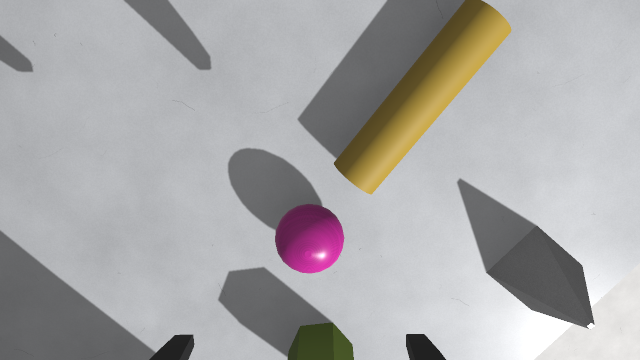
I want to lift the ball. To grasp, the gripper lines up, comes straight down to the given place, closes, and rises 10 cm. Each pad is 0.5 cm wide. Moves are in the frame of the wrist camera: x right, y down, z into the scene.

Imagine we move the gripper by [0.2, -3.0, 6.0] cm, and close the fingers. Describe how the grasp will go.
It's held firmly, and lifts cleanly.

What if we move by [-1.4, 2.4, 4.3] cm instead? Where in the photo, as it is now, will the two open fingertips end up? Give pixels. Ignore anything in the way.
[191, 354] and [355, 353]

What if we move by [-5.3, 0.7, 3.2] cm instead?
[96, 326] and [269, 326]
